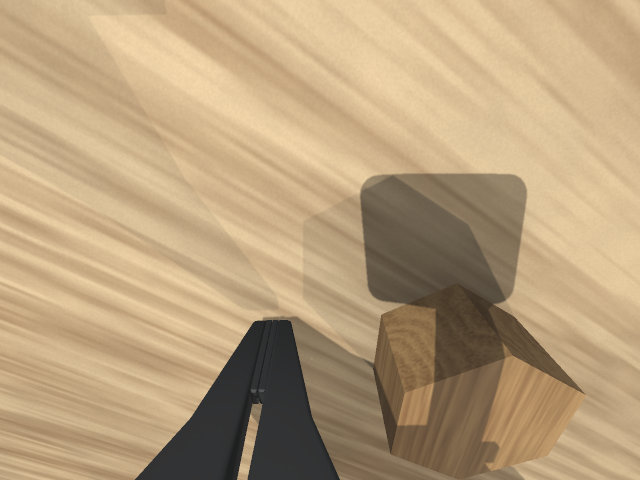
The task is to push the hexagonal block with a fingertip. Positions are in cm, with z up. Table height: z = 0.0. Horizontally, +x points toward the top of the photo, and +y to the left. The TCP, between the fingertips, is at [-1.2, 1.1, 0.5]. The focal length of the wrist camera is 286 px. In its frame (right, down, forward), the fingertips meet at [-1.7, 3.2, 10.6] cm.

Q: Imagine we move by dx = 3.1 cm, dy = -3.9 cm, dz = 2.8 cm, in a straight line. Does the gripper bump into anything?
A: No.

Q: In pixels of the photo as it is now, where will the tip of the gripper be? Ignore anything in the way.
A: [410, 305]

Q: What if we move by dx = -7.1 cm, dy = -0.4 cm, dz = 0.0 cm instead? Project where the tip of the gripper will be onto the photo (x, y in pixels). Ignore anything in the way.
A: [291, 439]

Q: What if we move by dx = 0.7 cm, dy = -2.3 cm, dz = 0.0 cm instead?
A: [335, 310]

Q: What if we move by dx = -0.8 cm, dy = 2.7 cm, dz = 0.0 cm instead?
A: [205, 341]
